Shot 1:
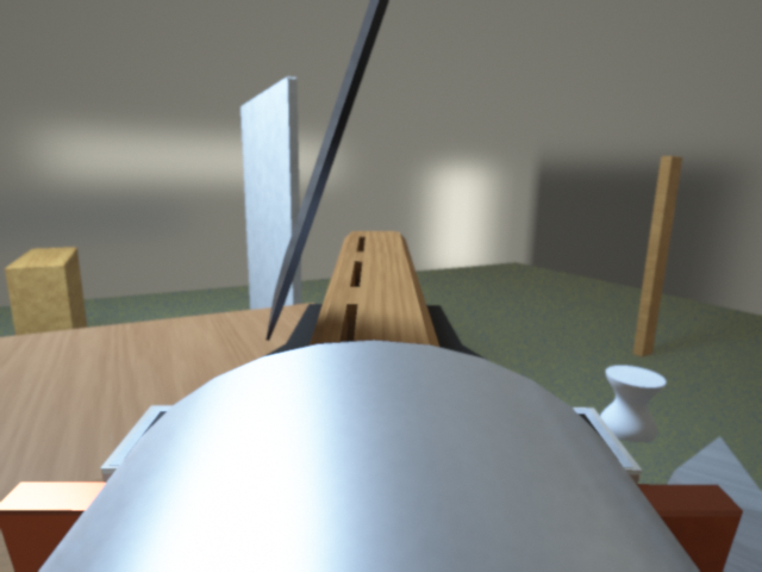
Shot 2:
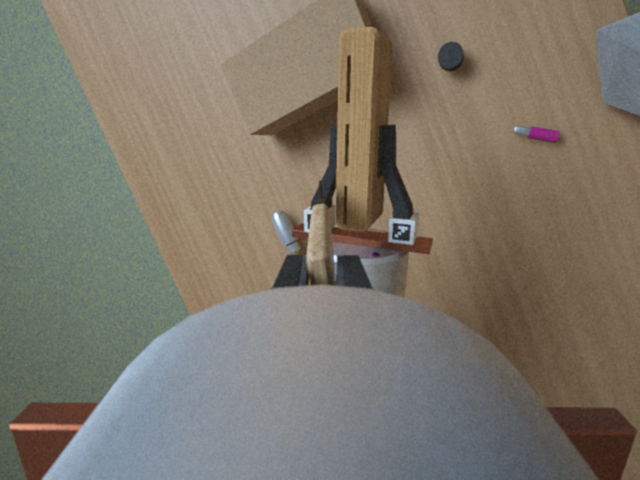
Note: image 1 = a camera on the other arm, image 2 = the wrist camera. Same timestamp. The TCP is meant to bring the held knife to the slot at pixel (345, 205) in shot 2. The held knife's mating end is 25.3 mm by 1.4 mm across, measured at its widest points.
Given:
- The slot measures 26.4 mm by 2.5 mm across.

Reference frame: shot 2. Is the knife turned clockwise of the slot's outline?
No.
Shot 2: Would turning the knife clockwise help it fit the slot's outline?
Yes.
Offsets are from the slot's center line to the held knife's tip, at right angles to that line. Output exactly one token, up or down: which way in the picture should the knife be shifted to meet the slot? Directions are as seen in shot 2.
down
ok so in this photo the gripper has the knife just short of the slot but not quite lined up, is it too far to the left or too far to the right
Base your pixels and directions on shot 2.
too far to the left
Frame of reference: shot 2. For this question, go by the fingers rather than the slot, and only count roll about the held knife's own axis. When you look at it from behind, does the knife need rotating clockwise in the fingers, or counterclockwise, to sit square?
clockwise
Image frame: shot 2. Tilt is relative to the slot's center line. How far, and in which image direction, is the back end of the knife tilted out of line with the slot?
20° to the right
